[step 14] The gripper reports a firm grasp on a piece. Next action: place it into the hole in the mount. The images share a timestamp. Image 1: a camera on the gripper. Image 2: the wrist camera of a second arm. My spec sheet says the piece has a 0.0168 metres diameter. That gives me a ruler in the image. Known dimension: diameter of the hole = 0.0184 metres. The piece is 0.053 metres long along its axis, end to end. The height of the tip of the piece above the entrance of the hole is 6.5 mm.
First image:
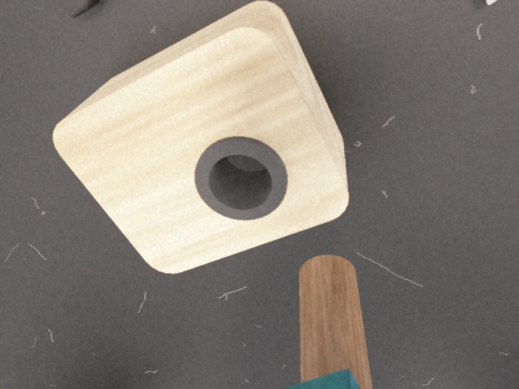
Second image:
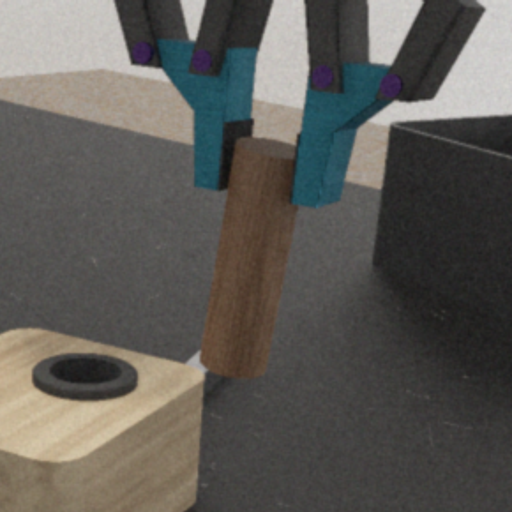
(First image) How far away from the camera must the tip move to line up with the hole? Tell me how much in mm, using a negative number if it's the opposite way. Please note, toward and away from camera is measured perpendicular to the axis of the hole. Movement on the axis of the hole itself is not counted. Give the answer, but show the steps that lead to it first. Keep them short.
The first image: tip at (327, 274), hole at (240, 183)
The second image: tip at (232, 364), hole at (85, 370)
Let g be the gap along the axis, d the offset away from the first image's camera, and s the offset to the right in the first image
s ≈ 28.0 mm
In the first image it looks 19.3 mm out along the axis: 0.54 g + 0.83 d - 0.17 s = 19.3
In the second image it looks 2.6 mm out along the axis: 0.93 g - 0.32 d + 0.16 s = 2.6
Solving: g = 6.5 mm, d = 24.8 mm
Answer: -24.8

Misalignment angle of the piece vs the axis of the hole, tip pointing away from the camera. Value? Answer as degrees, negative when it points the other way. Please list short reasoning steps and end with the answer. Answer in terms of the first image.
If it were straight, the piece would be seen about 43° from end-on
It's seen about 48° from end-on
Its rear end leans 48 - 43 = 5° away from the camera, so its tip points toward the camera
Answer: -5

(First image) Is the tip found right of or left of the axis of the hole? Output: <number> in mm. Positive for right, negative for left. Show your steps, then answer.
Tip at (327, 274), hole at (240, 183)
Gap along the axis ≈ 6.5 mm
Pushed straight in, it lands at (326, 260)
Its miss has a component of 94.0 px right
Scale that way ≈ 3.35 px/mm
Offset = 94.0 / 3.35 = 28.1 mm
Answer: +28.1

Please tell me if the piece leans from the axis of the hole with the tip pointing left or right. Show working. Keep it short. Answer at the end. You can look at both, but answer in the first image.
Tip at (327, 274)
30 mm back along its center line: (334, 366)
If it were straight, that would be at (328, 358)
The difference has a component of 7.1 px right
At about 4.1 px/mm, that's 7.1 / 4.1 = 1.7 mm
Its rear end leans asin(1.7 / 30) = 3° that way, so its tip points left
Answer: left

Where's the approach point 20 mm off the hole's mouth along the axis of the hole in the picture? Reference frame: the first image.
(228, 225)

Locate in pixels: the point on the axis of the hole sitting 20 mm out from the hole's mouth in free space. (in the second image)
(86, 294)

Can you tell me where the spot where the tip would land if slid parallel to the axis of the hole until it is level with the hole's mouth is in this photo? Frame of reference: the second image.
(230, 388)

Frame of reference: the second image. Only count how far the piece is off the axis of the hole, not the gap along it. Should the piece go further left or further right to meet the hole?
left

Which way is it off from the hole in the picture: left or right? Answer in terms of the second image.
Right

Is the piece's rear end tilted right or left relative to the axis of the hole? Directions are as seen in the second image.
right
